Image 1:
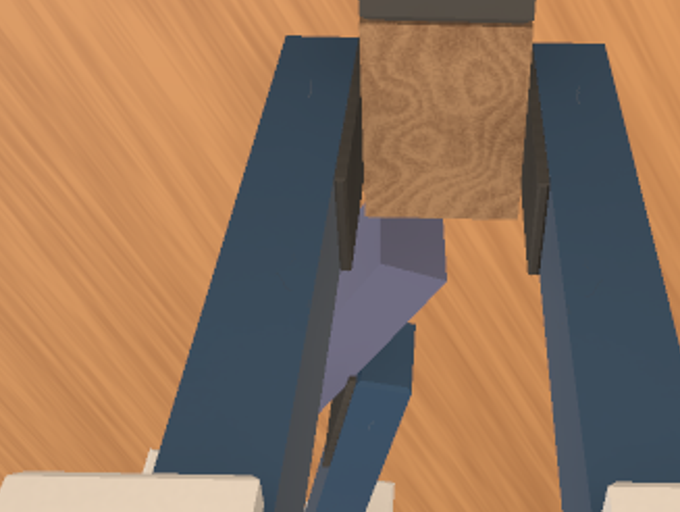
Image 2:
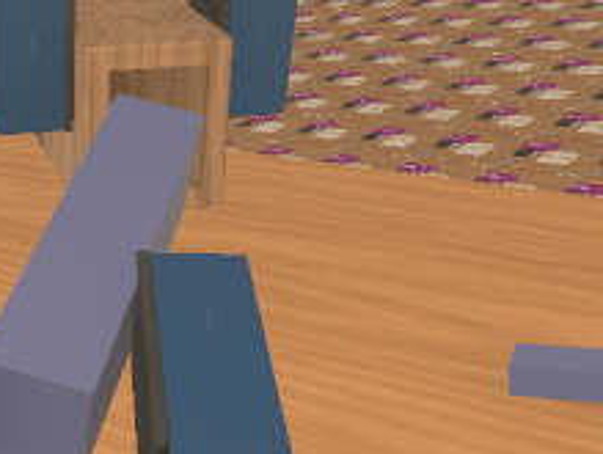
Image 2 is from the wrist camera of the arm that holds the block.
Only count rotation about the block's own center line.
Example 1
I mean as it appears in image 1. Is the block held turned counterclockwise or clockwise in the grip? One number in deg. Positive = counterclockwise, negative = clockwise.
6
